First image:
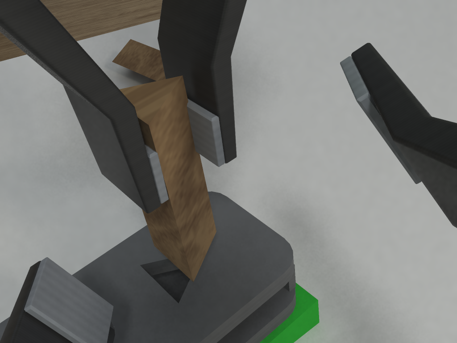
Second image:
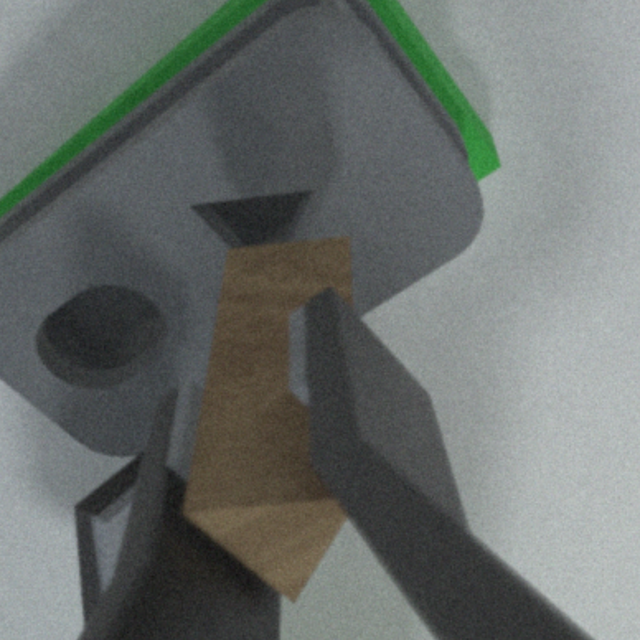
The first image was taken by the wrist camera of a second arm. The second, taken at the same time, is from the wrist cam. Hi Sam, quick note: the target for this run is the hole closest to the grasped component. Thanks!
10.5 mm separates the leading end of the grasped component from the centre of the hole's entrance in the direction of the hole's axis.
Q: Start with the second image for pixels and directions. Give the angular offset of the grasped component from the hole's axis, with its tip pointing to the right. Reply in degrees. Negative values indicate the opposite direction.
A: +1

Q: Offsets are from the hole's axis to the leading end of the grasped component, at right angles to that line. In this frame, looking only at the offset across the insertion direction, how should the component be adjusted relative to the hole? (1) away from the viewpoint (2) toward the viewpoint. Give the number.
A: 2

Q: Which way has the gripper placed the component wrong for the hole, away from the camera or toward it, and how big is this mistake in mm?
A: Away from the camera, 1 mm.

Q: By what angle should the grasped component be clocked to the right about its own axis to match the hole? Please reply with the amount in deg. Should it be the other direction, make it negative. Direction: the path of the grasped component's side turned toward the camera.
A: 0
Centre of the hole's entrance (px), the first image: (173, 272)
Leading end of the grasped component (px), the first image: (188, 252)
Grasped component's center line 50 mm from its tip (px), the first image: (149, 115)
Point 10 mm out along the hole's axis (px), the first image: (167, 251)
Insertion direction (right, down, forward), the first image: [0.12, 0.74, 0.66]
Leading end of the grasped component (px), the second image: (293, 272)
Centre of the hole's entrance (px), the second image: (257, 229)
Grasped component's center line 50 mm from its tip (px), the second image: (281, 505)
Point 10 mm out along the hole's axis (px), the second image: (254, 260)
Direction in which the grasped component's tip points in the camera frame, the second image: [0.00, -0.60, 0.80]
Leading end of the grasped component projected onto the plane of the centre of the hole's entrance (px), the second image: (294, 239)
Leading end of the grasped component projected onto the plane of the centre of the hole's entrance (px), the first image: (193, 274)

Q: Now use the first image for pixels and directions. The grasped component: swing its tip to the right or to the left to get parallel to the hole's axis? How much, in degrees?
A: Left, 1°
